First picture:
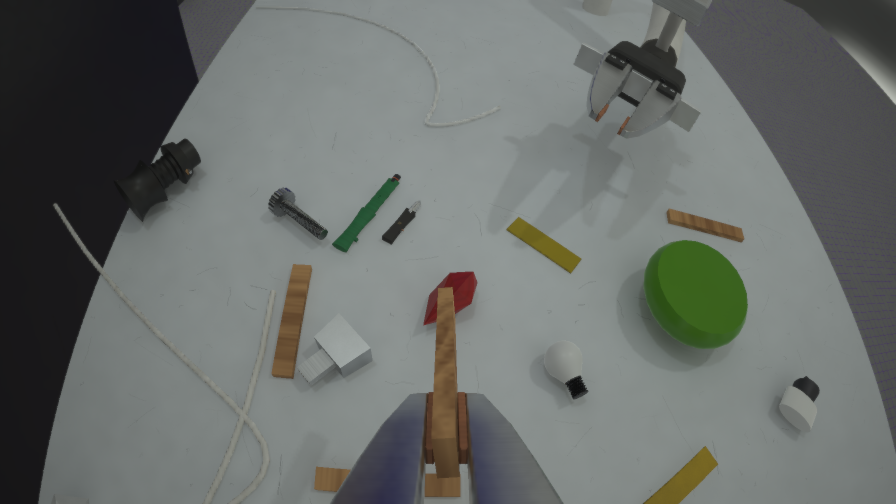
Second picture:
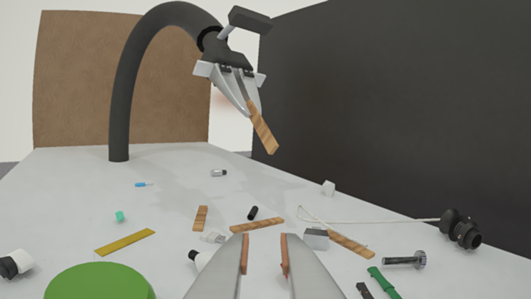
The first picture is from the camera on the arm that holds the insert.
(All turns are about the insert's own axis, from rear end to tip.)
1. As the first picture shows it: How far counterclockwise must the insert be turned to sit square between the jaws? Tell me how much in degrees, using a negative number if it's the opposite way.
-5
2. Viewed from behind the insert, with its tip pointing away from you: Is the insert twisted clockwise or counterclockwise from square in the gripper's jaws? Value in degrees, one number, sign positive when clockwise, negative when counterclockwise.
-5
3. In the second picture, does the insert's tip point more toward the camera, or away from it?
Toward
